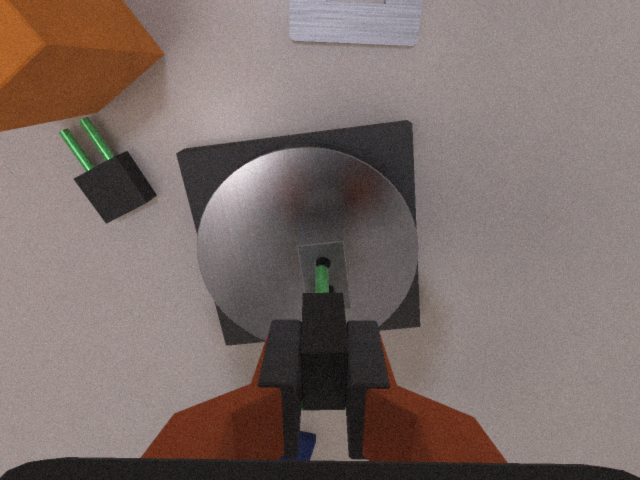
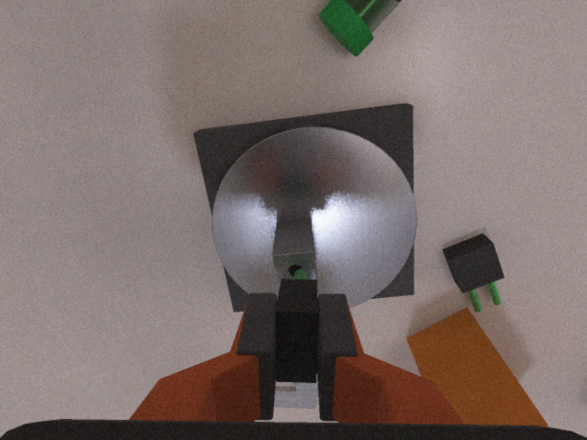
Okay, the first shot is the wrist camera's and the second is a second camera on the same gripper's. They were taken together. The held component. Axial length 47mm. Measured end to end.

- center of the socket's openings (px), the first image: [325, 278]
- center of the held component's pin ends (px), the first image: [321, 282]
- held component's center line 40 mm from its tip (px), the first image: [323, 365]
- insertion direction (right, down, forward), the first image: [0.01, -0.39, 0.92]
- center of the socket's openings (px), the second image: [296, 283]
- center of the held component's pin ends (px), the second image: [299, 287]
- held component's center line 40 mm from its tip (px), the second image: [297, 336]
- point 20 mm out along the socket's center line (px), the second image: [296, 311]
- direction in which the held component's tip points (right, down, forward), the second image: [0.04, -0.23, 0.97]
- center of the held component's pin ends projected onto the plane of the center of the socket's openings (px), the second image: [299, 283]
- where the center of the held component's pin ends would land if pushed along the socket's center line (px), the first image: [321, 278]
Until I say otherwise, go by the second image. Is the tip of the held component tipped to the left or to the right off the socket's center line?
right
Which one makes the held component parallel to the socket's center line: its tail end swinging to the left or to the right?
right
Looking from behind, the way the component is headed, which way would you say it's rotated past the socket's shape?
Clockwise.
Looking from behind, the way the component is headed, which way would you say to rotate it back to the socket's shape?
Counterclockwise.
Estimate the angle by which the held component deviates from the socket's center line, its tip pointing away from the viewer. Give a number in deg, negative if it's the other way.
9
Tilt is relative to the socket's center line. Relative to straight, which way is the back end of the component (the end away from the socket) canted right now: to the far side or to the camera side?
Camera side
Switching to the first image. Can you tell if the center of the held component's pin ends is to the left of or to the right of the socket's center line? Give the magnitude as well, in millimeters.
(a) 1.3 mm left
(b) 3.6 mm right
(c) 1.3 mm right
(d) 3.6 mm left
a
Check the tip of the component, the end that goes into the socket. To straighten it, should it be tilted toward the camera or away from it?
Away from it
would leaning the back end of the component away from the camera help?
no
